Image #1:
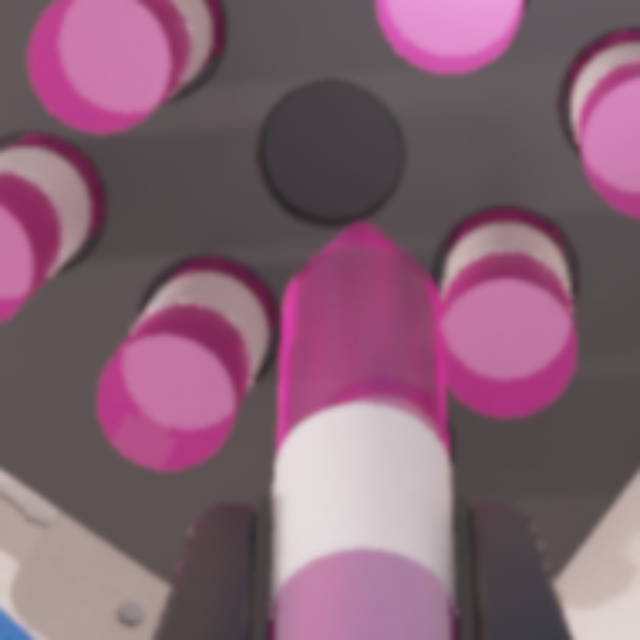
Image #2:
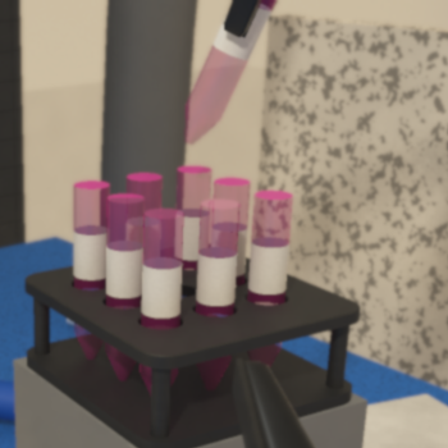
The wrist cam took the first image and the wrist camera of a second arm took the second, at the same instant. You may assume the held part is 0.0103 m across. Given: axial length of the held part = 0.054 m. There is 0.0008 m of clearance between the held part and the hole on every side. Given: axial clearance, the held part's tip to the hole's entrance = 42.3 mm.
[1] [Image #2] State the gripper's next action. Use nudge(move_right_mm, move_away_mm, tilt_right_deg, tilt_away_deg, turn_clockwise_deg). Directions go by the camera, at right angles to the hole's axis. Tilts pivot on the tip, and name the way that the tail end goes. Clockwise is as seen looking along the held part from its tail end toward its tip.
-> nudge(-1.9, -4.5, -22, 5, 0)
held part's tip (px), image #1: [362, 238]
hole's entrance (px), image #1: [330, 154]
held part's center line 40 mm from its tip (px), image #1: [363, 611]
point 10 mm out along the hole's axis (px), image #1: [322, 170]
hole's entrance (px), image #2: [176, 290]
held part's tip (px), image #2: [189, 142]
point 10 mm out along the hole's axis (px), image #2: [177, 257]
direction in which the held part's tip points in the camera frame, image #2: [-0.35, 0.81, 0.47]
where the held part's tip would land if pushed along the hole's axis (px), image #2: [183, 285]
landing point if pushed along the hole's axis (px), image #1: [388, 159]
